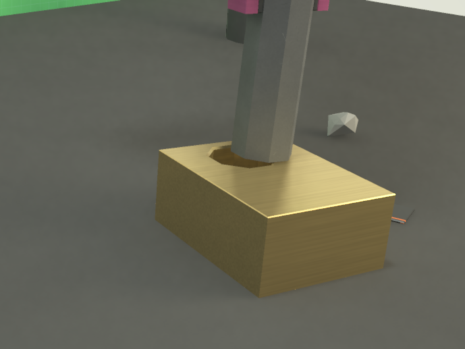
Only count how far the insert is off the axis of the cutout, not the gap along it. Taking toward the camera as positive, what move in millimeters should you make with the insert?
6 mm
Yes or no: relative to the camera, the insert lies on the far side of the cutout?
Yes
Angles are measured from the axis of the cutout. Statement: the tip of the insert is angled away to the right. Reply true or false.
false
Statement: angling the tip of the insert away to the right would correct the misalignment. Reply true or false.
true
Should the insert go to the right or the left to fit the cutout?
It should go to the left.
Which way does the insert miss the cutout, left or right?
right
